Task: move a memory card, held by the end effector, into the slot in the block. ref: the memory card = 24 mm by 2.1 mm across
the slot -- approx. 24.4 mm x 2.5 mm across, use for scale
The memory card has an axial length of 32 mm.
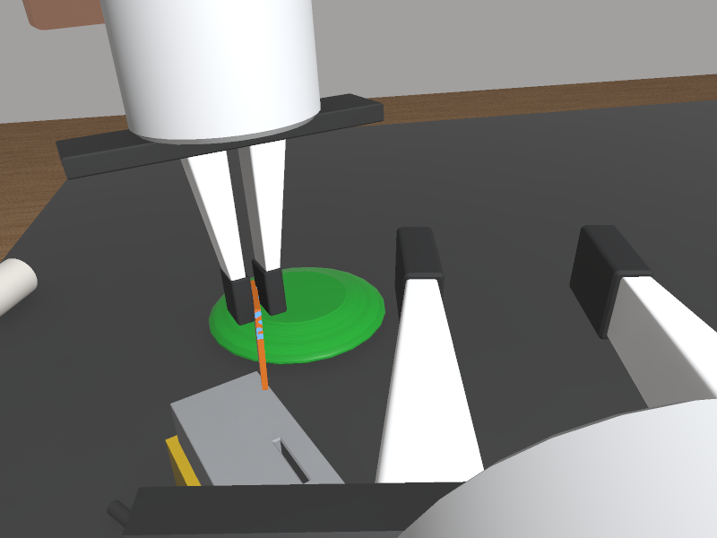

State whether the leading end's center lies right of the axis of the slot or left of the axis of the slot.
Left
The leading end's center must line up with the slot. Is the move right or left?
Right
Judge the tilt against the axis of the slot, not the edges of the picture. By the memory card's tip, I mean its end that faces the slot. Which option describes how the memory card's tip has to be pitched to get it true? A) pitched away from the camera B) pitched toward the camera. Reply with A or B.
A
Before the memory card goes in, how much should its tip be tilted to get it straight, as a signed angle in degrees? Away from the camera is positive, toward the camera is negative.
+3.8°
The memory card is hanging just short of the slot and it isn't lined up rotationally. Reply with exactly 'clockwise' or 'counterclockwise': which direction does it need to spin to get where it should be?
counterclockwise
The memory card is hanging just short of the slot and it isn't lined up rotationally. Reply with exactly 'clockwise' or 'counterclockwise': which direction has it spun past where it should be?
clockwise
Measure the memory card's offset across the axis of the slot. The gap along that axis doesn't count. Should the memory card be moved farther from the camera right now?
No
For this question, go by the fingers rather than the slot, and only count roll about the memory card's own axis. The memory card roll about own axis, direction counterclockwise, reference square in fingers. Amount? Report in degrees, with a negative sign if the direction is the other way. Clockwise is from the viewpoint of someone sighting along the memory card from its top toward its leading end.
-15.3
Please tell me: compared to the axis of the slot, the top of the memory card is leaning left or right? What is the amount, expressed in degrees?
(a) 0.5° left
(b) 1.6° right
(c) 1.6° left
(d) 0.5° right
b
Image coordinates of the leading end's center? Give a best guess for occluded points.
[262, 371]
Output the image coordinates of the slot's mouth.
[290, 459]
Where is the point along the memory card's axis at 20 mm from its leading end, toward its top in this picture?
[258, 324]
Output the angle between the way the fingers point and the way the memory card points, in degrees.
3.2
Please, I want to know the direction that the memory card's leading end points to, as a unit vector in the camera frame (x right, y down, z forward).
[0.02, 0.91, 0.41]
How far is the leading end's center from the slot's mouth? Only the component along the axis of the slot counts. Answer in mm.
29 mm
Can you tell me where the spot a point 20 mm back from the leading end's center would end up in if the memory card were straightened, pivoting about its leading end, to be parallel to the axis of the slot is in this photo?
[256, 326]
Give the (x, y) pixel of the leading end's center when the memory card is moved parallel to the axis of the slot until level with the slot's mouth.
[270, 431]
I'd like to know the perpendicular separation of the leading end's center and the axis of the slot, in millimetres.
18
